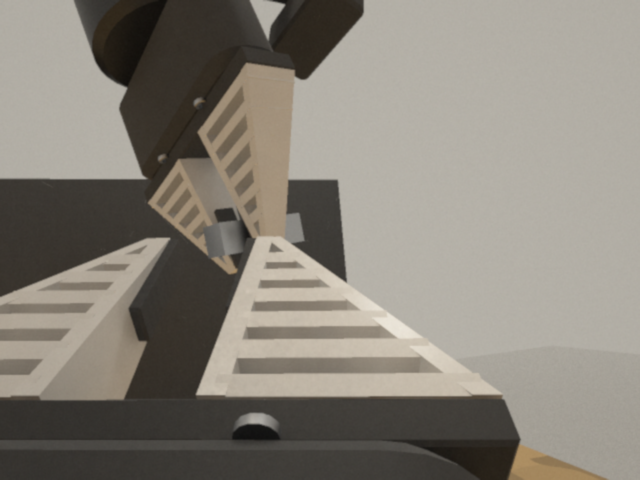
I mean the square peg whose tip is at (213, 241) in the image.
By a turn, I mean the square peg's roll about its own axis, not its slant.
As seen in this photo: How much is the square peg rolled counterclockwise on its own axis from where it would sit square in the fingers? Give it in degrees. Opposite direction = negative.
-17
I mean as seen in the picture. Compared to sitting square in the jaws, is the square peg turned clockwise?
Yes
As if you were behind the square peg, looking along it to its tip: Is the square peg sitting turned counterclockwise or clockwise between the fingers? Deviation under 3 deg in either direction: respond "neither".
Counterclockwise
